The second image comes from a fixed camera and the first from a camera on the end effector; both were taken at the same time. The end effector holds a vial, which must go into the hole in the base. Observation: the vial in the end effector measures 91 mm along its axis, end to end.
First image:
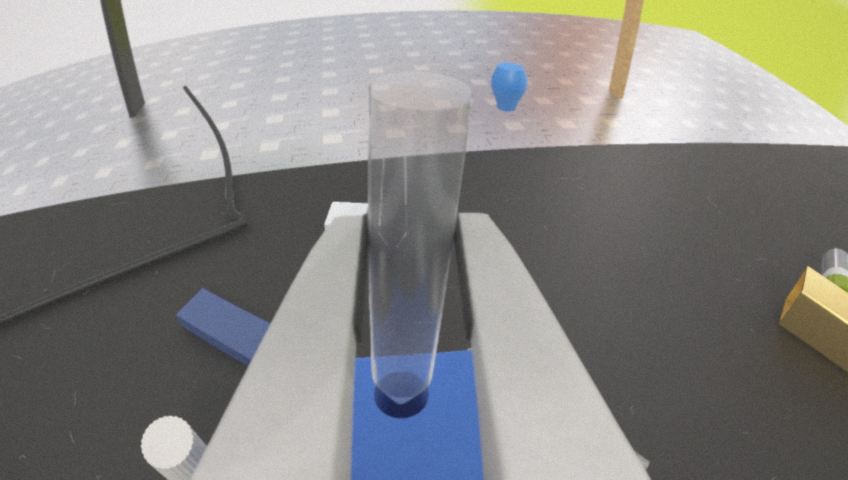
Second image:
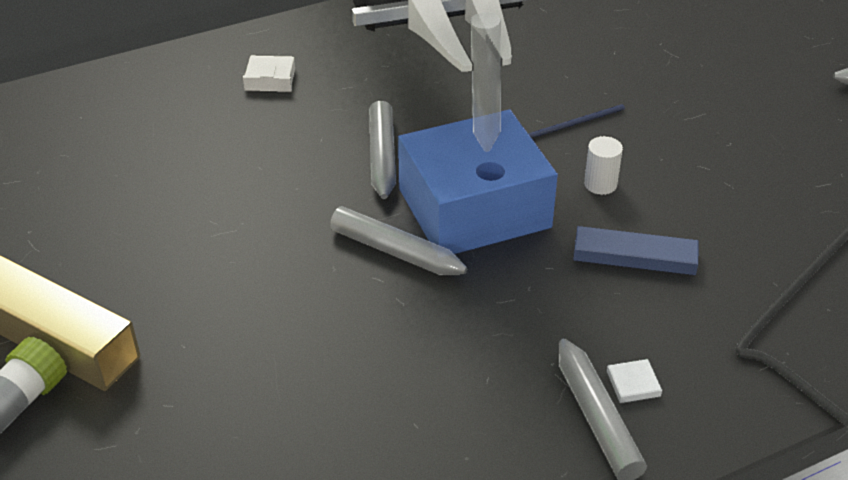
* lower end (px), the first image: (400, 398)
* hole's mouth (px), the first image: (401, 394)
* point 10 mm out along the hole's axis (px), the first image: (400, 378)
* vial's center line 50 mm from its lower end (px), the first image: (408, 278)
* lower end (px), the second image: (486, 149)
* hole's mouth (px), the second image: (490, 171)
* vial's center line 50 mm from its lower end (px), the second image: (486, 81)
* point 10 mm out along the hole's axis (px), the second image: (491, 158)
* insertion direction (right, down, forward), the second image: [0.00, 0.73, 0.68]
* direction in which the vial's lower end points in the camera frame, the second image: [0.05, 0.72, 0.69]
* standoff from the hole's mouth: 10.9 mm
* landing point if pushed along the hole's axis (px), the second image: (486, 163)
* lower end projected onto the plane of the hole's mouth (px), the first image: (401, 414)
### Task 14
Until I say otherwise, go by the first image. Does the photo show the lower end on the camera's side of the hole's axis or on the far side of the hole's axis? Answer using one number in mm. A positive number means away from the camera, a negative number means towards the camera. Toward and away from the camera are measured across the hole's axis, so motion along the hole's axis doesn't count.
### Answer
-7.5
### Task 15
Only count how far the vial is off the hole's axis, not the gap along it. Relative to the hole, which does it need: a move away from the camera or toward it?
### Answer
away
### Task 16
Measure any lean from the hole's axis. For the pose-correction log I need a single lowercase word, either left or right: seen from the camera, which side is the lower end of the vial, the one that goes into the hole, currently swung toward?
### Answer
left
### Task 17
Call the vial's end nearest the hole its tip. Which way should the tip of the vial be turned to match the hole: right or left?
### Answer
Right
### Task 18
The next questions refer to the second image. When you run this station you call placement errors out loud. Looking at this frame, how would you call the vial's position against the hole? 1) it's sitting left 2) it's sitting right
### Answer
1
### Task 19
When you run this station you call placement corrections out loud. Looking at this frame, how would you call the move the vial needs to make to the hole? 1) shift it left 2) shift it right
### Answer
2
